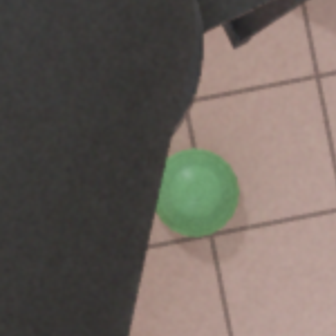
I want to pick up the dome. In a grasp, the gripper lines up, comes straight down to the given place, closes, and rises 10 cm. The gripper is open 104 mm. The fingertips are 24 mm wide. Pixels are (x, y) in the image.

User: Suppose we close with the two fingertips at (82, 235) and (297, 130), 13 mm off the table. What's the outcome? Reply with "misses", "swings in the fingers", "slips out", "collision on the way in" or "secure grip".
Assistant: slips out
